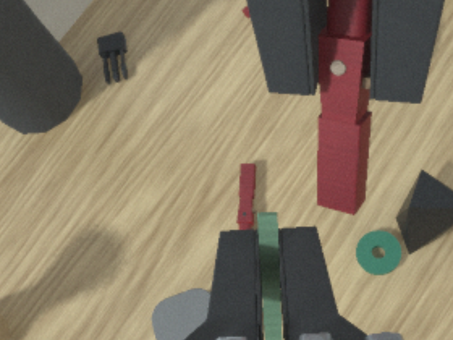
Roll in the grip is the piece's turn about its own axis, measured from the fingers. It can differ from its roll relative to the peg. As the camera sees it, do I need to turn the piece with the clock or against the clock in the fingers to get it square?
against

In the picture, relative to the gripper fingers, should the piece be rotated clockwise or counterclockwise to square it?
It should be rotated counterclockwise.

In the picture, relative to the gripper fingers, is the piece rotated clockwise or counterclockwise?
It's rotated clockwise.

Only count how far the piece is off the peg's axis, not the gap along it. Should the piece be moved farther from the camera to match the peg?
No

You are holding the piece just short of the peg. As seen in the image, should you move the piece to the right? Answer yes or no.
No

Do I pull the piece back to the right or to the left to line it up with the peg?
left

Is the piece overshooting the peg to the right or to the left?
right

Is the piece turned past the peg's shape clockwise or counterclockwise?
clockwise
